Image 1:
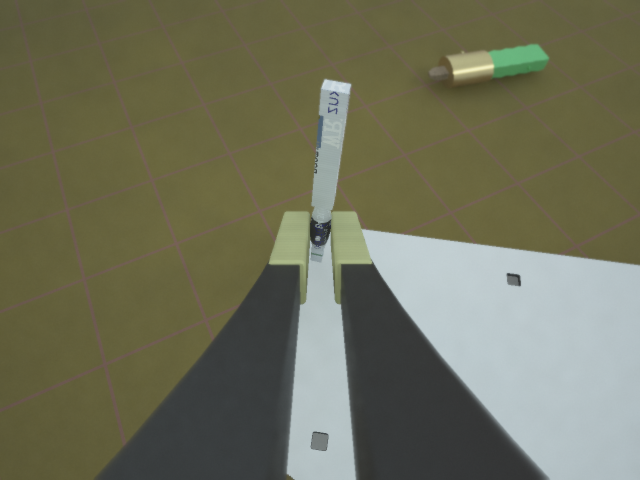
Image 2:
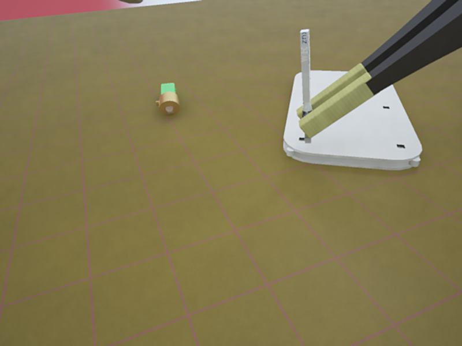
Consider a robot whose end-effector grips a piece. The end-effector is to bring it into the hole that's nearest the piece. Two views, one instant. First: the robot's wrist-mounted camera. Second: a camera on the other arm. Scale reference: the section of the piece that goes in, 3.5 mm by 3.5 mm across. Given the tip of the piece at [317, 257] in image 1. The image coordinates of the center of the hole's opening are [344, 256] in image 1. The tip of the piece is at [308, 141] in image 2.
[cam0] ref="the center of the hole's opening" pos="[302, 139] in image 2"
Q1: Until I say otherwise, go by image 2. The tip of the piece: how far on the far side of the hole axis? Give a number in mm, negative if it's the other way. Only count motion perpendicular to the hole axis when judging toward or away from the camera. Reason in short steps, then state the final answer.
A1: Image 2: leading end at [308, 141], hole at [302, 139]
Image 1: leading end at [317, 257], hole at [344, 256]
Let g be the gap along the axis, d the offset away from image 2's camera, and s the offset to the right in image 2
s ≈ 3.5 mm
In image 2 it looks -1.3 mm out along the axis: 0.87 g + 0.49 d = -1.3
In image 1 it looks -8.5 mm across the axis (right is positive): 1.0 d - 0.01 s = -8.5
Solving: g = 3.3 mm, d = -8.5 mm
Answer: -8.5
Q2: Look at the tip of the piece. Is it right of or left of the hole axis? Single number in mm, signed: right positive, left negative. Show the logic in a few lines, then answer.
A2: Leading end at [308, 141], hole at [302, 139]
Gap along the axis ≈ 3.2 mm
Pushed straight in, it lands at [307, 146]
Its miss has a component of 6.0 px right
Scale that way ≈ 1.71 px/mm
Offset = 6.0 / 1.71 = 3.5 mm
Answer: 3.5
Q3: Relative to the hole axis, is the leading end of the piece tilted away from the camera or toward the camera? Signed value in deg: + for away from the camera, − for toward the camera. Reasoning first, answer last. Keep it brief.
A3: If it were straight, the piece would be seen about 60° from end-on
It's seen about 63° from end-on
Its rear end leans 63 - 60 = 3° away from the camera, so its leading end points toward the camera
Answer: -3
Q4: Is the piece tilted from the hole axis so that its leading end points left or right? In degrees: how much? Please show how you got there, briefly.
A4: Leading end at [308, 141]
50 mm back along its center line: [305, 53]
If it were straight, that would be at [317, 54]
The difference has a component of 12.5 px left
At about 2.05 px/mm, that's 12.5 / 2.05 = 6.1 mm
Its rear end leans asin(6.1 / 50) = 7° that way, so its leading end points right
Answer: 7 degrees right
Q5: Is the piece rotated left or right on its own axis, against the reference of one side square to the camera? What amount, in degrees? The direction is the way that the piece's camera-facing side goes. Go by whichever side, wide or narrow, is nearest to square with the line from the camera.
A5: Can't tell exactly from this view: probably between 66 degrees left and 8 degrees right. I'd look again from closer, or from another side.
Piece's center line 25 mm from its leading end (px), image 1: [323, 203]
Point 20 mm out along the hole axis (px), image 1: [348, 222]
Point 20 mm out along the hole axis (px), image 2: [305, 108]
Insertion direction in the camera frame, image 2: [0.04, 0.82, 0.58]
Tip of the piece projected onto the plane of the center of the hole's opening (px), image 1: [316, 262]
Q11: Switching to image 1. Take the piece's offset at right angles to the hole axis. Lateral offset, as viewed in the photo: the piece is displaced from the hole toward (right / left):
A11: Left
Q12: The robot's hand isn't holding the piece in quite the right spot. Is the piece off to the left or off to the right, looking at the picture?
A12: It's off to the left.
